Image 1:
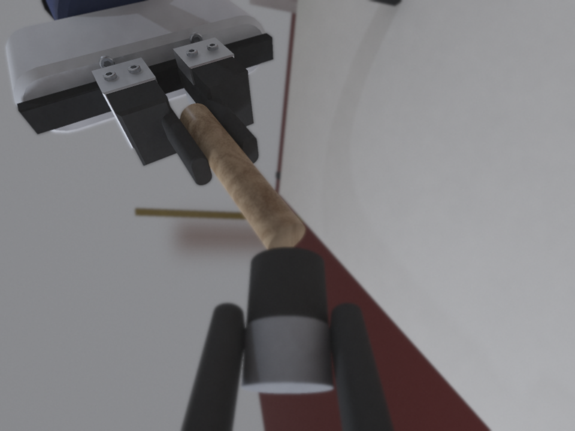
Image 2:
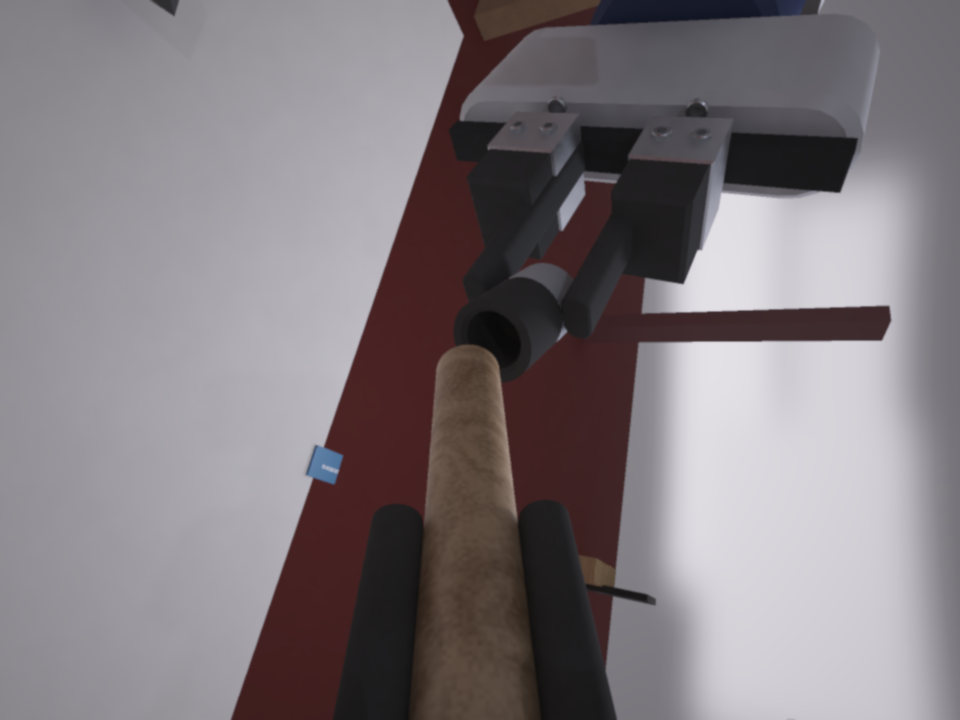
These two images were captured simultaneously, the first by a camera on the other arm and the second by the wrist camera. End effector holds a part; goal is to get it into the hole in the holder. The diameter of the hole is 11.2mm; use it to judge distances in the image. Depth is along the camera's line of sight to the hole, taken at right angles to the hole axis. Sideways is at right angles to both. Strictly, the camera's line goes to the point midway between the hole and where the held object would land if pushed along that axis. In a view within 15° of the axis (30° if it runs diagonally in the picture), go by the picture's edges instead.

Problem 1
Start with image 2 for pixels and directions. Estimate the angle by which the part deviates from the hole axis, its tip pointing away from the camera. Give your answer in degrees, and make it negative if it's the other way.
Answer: 22
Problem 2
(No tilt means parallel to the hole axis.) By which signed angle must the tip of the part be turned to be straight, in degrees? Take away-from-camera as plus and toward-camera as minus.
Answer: -22°
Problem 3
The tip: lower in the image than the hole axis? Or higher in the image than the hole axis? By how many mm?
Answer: 2 mm lower
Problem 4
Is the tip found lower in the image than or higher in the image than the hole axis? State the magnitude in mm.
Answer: 2 mm lower
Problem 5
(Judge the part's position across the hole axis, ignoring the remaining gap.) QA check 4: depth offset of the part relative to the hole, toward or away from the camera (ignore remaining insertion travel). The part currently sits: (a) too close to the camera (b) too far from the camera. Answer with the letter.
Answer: b
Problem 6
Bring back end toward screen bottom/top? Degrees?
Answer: Toward screen top, 24°
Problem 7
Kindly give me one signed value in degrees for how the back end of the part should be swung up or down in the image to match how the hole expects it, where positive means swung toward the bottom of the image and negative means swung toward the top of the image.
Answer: -24°
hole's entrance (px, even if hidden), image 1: (287, 264)
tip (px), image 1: (287, 239)
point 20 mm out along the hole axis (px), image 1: (287, 194)
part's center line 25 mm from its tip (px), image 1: (239, 177)
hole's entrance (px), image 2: (490, 342)
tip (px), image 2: (467, 372)
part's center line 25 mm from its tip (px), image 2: (469, 474)
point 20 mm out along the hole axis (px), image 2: (425, 392)
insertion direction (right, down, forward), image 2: [0.51, -0.41, 0.76]
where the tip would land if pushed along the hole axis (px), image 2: (490, 353)
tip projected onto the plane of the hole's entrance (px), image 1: (287, 269)
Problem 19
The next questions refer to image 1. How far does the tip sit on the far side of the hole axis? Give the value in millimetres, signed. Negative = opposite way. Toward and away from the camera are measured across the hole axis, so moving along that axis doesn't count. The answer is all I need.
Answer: 2
